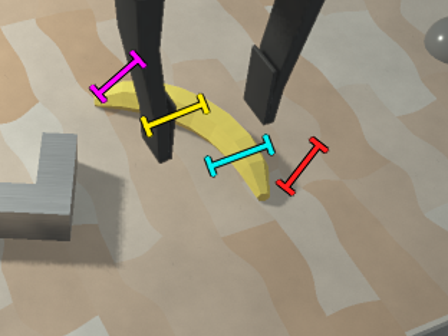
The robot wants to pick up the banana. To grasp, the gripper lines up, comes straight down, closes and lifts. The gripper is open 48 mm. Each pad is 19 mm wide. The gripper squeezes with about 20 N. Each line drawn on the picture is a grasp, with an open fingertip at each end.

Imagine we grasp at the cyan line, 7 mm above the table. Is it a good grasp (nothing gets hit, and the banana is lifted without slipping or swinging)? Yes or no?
Yes
